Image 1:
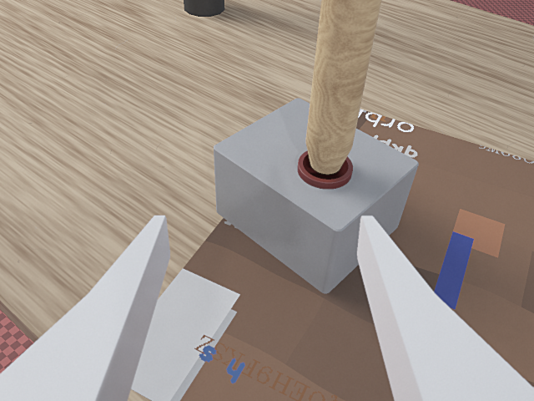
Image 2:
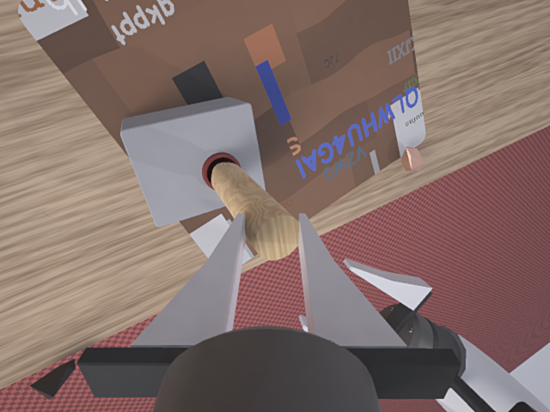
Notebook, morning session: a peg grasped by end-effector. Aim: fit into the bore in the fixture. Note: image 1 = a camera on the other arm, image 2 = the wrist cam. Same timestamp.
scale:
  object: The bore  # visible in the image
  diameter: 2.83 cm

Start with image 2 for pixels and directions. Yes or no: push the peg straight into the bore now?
Yes. It's lined up and straight, so slide it straight in.
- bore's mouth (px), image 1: (325, 164)
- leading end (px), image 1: (325, 163)
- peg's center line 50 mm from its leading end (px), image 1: (336, 94)
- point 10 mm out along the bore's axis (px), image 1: (327, 151)
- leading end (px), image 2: (222, 173)
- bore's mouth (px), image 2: (222, 173)
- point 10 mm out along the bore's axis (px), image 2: (225, 176)
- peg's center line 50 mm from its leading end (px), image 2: (240, 193)
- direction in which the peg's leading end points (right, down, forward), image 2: [-0.40, -0.39, 0.83]
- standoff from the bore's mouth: 0.2 mm
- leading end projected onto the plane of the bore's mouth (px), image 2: (222, 173)
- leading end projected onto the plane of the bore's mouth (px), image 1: (325, 164)
